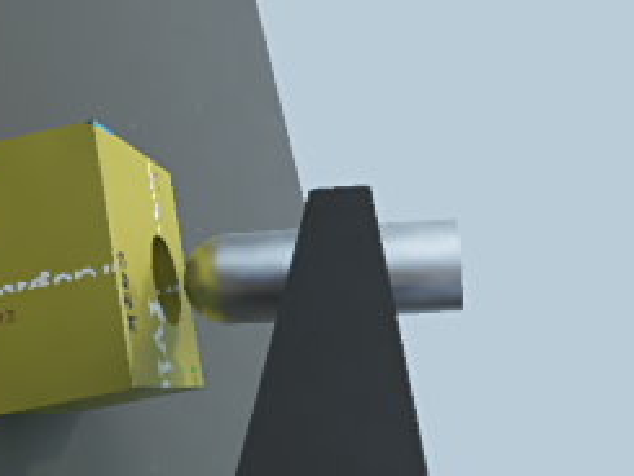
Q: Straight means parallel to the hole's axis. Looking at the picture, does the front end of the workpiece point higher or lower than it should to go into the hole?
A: higher

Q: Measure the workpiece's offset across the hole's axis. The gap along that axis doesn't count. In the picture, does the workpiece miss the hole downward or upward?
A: It misses downward in the picture.

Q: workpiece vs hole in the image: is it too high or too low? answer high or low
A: low

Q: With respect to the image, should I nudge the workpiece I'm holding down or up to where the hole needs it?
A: up
